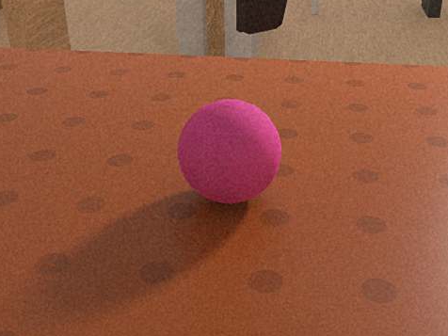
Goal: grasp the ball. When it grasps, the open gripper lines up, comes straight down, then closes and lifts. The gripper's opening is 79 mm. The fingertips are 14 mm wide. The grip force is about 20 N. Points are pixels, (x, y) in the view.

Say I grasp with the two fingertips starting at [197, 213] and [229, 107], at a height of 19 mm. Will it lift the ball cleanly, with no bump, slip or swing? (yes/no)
yes
